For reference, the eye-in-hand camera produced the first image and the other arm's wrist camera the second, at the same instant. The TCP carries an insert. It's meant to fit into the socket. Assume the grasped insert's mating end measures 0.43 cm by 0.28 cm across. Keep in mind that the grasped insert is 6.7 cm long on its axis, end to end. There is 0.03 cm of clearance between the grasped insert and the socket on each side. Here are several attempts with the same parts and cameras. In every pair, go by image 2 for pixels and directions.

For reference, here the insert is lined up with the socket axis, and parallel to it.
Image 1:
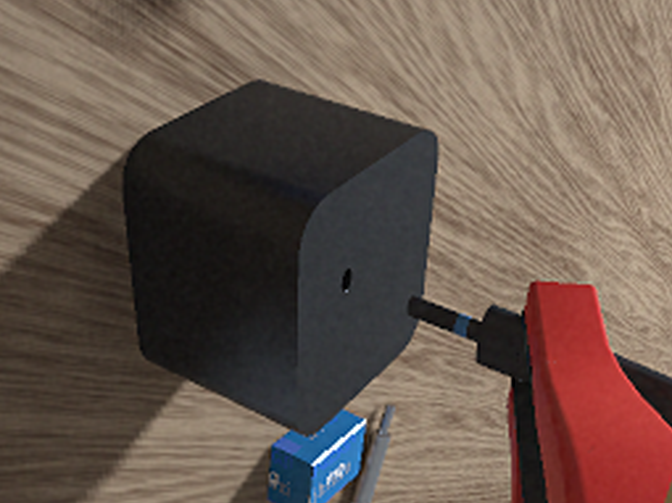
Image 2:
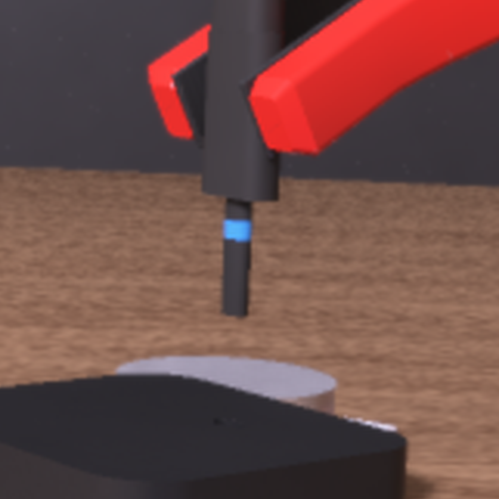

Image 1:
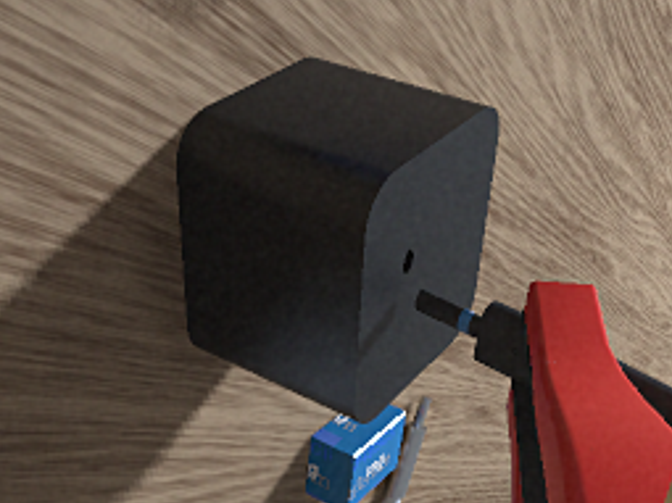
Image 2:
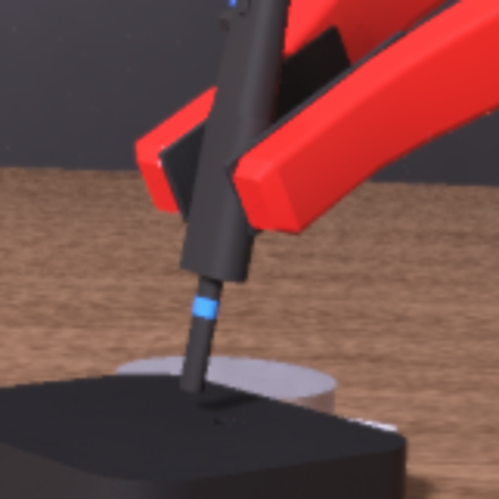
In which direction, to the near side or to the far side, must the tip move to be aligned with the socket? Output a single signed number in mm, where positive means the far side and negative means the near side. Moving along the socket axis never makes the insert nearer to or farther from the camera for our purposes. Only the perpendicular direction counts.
-5.2
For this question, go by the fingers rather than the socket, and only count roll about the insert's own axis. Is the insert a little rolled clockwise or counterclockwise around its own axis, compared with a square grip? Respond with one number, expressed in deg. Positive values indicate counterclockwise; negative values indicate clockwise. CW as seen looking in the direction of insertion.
-10
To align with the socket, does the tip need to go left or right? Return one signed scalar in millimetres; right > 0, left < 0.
5.2
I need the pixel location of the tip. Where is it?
(190,390)
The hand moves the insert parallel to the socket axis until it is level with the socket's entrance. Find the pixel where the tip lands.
(189,412)
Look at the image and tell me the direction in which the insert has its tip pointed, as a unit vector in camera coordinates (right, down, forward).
[-0.19, 0.98, -0.06]
